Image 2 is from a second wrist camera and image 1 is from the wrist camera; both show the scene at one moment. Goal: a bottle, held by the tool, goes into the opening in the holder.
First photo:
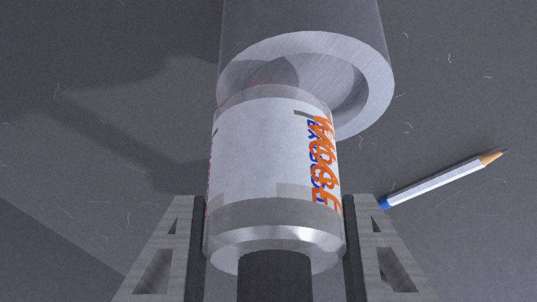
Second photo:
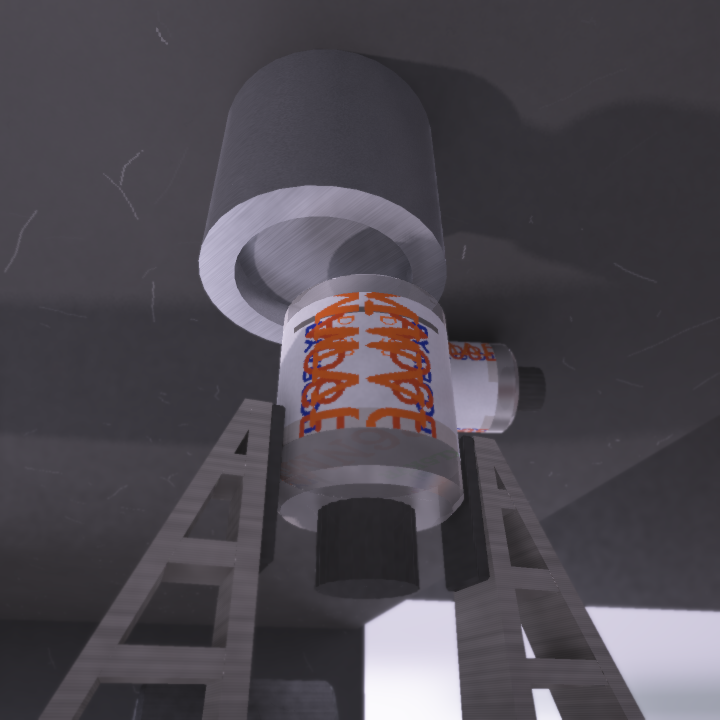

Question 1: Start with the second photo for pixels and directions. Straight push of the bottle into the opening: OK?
Not yet. Shift the bottle 8.5 mm left and 3.2 mm towards the camera. Then push it straight in.
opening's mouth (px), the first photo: [304, 99]
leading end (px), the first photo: [272, 118]
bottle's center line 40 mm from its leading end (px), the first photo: [274, 260]
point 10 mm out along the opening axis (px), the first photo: [305, 127]
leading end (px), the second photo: [364, 320]
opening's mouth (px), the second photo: [324, 282]
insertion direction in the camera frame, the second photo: [0.00, -0.84, 0.54]
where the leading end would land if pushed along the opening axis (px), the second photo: [364, 293]
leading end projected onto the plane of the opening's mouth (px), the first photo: [272, 99]
